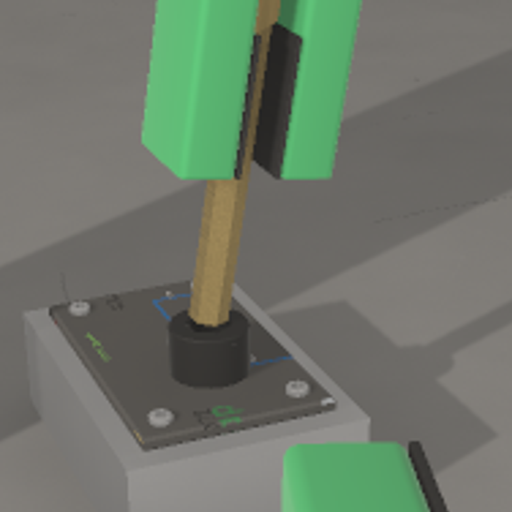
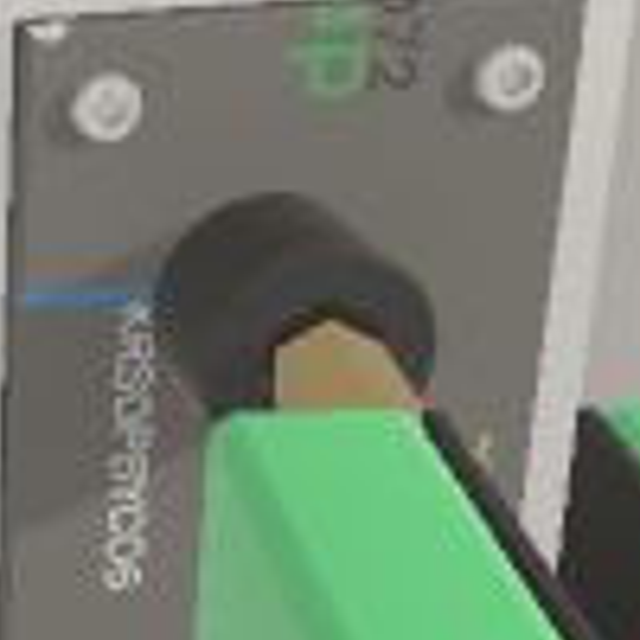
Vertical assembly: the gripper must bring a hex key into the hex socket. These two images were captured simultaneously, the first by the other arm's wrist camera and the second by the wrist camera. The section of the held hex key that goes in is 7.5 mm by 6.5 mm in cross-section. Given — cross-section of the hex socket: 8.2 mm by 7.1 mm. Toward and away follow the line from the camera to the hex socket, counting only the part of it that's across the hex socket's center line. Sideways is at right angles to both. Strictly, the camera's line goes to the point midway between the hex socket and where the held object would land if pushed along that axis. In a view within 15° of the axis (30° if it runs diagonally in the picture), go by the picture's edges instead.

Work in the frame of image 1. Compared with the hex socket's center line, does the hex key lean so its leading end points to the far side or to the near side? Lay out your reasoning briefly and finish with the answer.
Leading end at (208, 319)
20 mm back along its center line: (222, 221)
If it were straight, that would be at (205, 222)
The difference has a component of 2.0 px to the far side
At about 2.05 px/mm, that's 2.0 / 2.05 = 1.0 mm
Its rear end leans asin(1.0 / 20) = 3° that way, so its leading end points to the near side
Final answer: near side
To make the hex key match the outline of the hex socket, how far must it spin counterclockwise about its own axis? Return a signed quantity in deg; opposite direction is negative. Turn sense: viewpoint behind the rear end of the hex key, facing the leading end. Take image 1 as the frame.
-3
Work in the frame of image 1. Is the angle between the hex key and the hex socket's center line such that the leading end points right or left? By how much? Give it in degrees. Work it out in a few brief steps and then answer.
Leading end at (208, 319)
20 mm back along its center line: (222, 221)
If it were straight, that would be at (205, 222)
The difference has a component of 16.3 px right
At about 5.4 px/mm, that's 16.3 / 5.4 = 3.0 mm
Its rear end leans asin(3.0 / 20) = 9° that way, so its leading end points left
Final answer: left, 9 degrees
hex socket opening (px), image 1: (208, 323)
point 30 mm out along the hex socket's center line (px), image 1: (205, 175)
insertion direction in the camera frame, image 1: [0.05, 0.88, 0.47]
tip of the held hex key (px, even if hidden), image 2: (325, 370)
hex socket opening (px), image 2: (322, 363)
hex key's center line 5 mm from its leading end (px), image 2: (345, 403)
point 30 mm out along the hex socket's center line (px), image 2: (550, 593)
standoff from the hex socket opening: 0.6 mm
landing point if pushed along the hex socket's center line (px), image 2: (321, 366)
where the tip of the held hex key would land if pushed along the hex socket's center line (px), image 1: (208, 322)
